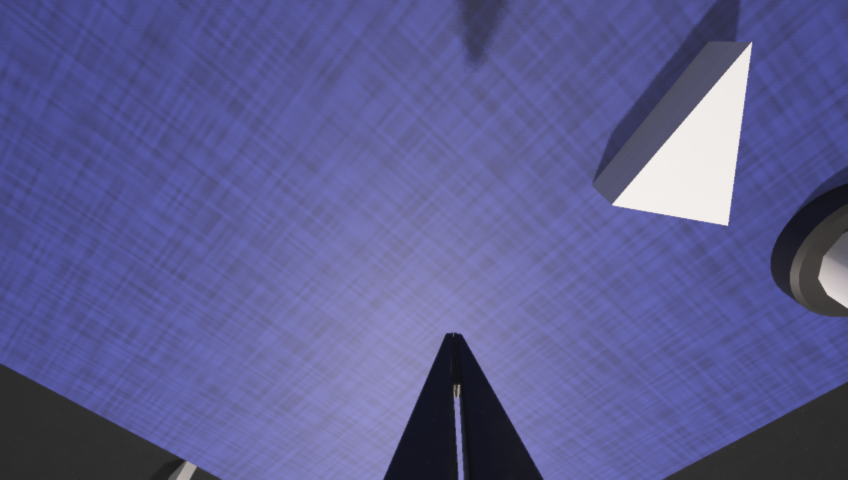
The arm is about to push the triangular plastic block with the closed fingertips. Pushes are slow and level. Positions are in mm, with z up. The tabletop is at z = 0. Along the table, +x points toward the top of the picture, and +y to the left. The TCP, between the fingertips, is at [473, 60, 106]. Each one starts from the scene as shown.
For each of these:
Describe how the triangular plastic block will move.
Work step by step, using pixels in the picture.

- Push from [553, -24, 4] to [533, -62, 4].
Center of mass: [677, 156]
Path: [599, 109] to [659, 145]
Looking along the push, its line passes 1 mm left of the center of mass.
That leaves almost no lever to turn it.
Answer: It slides along with almost no turn.

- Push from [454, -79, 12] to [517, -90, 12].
Center of mass: [677, 156]
Path: [662, 270] to [708, 177]
Looking along the push, its line passes 26 mm right of the center of mass.
Pushing on the right turns it counterclockwise.
Answer: It slides, and turns counterclockwise by about 25° (seen from above).
